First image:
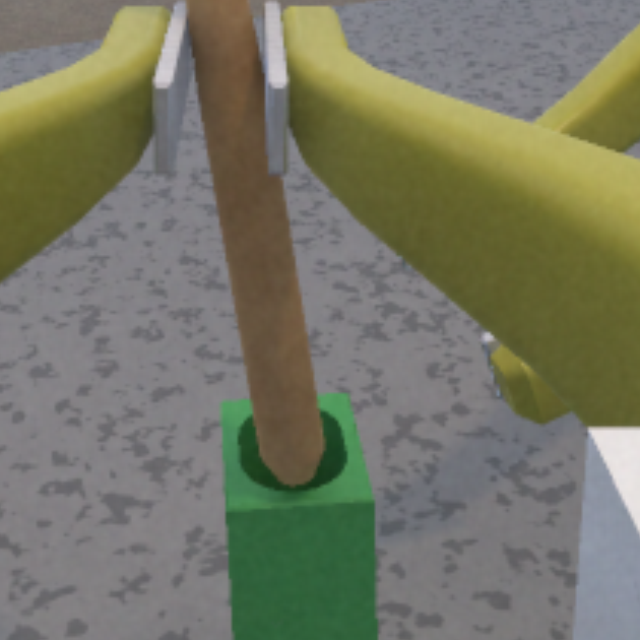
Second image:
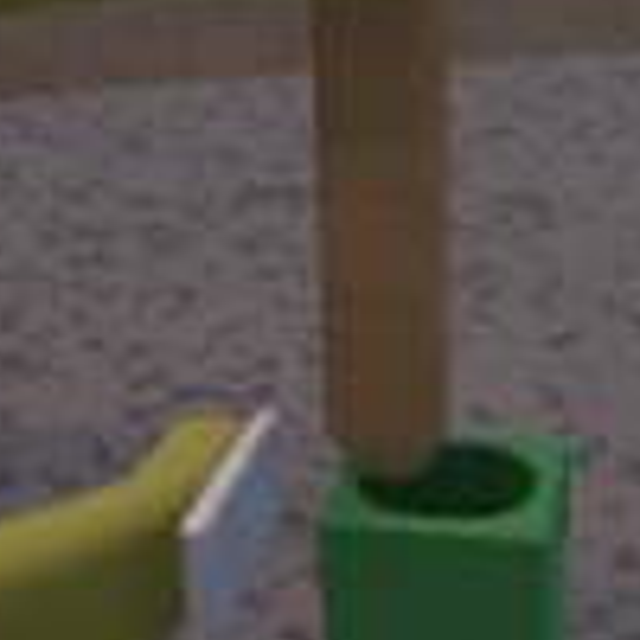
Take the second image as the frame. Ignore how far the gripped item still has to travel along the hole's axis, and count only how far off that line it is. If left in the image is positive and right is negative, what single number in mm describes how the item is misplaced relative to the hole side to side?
+5 mm
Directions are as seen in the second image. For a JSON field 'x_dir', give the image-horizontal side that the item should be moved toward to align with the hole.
right
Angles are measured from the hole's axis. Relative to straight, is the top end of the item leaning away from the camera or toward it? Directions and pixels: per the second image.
It leans 6 degrees away from the camera.
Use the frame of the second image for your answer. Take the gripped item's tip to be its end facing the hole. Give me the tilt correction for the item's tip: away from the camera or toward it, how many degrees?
Away from the camera, 6°
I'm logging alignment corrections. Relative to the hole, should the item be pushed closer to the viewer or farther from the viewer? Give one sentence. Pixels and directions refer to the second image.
It should be pushed closer to the viewer.
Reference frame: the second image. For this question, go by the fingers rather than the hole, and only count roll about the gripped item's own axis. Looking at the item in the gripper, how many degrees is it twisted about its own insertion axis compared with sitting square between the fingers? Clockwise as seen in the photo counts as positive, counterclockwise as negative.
-6°
